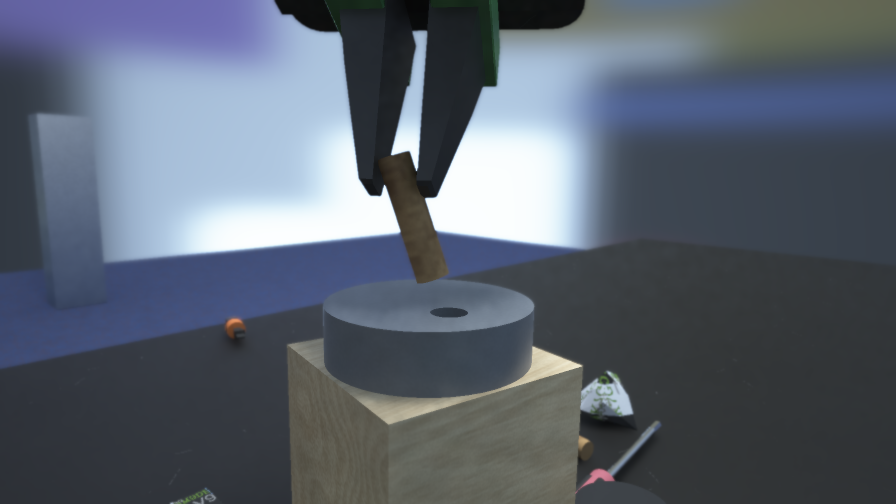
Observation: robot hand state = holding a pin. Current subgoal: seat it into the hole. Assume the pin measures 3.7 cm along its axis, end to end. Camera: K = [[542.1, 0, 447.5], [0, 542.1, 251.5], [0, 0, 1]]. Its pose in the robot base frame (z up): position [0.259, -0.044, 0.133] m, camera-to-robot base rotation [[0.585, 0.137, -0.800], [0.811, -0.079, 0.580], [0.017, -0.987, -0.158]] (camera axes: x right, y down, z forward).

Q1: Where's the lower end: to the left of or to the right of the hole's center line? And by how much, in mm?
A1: 4.7 mm left
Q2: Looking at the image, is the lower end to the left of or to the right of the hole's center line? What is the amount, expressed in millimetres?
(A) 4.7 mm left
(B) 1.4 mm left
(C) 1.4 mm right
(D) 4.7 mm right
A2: A
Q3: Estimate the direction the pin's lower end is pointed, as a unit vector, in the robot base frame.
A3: [0.21, 0.24, -0.95]
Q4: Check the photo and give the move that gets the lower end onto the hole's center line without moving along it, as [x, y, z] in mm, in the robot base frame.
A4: [11.8, -2.6, 0.0]
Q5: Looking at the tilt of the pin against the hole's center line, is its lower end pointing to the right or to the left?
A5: right
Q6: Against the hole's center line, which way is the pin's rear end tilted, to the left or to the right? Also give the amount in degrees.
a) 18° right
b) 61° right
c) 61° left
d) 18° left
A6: d
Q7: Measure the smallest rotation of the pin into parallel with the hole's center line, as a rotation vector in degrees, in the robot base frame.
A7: [-14, 12, 0]
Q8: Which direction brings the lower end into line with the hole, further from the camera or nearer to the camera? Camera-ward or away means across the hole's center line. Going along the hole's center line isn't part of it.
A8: nearer
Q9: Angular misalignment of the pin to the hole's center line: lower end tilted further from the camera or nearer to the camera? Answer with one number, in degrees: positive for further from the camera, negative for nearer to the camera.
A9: -2
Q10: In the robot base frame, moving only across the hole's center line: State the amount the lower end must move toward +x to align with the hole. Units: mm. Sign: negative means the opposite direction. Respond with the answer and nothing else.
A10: 11.8
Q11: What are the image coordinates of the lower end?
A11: (433,277)
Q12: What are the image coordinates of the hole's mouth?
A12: (449,312)
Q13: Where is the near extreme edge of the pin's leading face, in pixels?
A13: (432,280)
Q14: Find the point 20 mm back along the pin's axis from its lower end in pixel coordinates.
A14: (412,213)
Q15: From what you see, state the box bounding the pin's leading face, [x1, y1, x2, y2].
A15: [417, 272, 449, 283]
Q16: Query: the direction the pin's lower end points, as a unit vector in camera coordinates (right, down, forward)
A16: [0.30, 0.95, 0.12]
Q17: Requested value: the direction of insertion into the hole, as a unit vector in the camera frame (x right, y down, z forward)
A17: [-0.02, 0.99, 0.16]
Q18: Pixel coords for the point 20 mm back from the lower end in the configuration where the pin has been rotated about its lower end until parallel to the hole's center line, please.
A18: (434,210)
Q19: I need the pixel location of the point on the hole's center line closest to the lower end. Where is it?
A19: (449,286)
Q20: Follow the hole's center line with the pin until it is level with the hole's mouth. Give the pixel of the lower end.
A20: (432,302)
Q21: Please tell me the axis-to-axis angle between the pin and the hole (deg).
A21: 19
